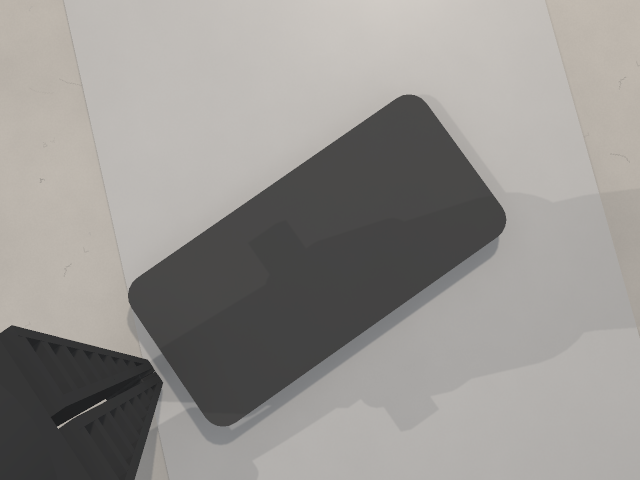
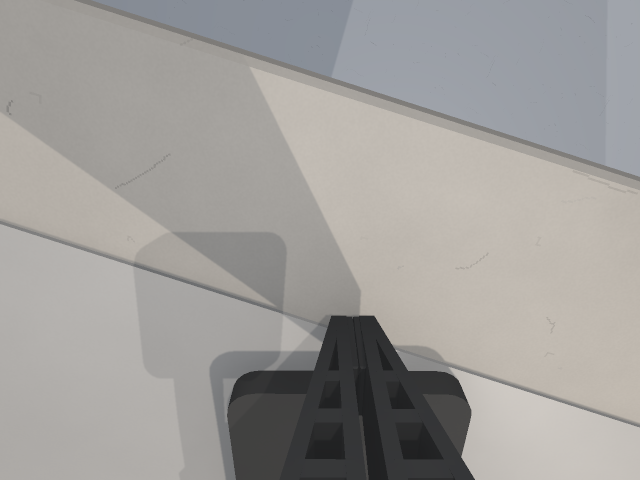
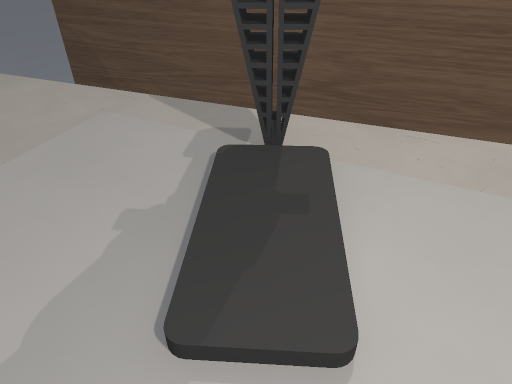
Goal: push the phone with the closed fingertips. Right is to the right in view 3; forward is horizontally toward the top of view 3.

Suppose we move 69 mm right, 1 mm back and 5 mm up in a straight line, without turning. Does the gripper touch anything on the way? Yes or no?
No
